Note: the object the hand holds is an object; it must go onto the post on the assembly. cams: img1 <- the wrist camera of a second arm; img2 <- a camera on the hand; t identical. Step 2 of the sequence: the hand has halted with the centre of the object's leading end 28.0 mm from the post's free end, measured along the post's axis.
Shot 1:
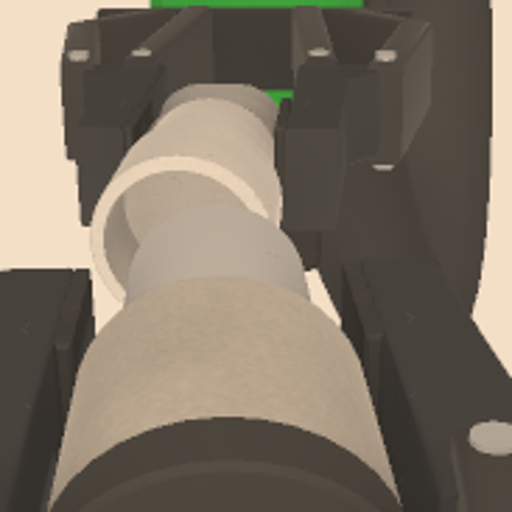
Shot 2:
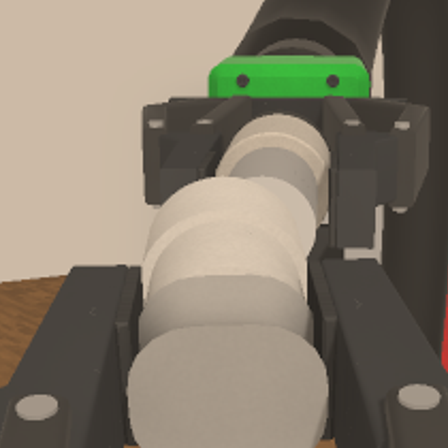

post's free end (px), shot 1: (216, 289)
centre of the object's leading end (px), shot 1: (180, 245)
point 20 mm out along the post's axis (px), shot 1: (215, 239)
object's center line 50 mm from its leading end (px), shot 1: (216, 150)
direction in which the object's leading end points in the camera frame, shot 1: [-0.10, 0.36, -0.93]
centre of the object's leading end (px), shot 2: (223, 250)
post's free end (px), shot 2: (262, 228)
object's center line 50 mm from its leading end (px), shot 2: (227, 373)
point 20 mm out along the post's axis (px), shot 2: (255, 256)
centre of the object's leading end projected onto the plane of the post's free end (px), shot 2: (238, 211)
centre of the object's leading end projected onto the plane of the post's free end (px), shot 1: (177, 316)

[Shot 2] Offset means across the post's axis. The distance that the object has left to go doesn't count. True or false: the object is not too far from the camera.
True

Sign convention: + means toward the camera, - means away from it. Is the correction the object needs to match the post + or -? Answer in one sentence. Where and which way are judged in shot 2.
The correction is -.

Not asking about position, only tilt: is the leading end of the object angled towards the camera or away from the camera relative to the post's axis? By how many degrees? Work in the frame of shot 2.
0°

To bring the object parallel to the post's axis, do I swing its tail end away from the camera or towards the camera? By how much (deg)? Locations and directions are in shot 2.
0°

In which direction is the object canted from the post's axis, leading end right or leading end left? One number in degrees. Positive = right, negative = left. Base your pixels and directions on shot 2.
-8

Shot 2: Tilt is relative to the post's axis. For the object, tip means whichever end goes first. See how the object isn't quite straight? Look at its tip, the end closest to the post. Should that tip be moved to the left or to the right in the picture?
Right

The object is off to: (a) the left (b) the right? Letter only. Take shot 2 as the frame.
a

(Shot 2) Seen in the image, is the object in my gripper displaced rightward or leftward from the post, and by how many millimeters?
Leftward, 6.5 mm

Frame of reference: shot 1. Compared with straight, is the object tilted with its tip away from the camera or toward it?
It's tilted with its tip away from the camera.

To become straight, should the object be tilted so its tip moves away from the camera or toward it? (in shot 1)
It should be tilted so its tip moves toward the camera.
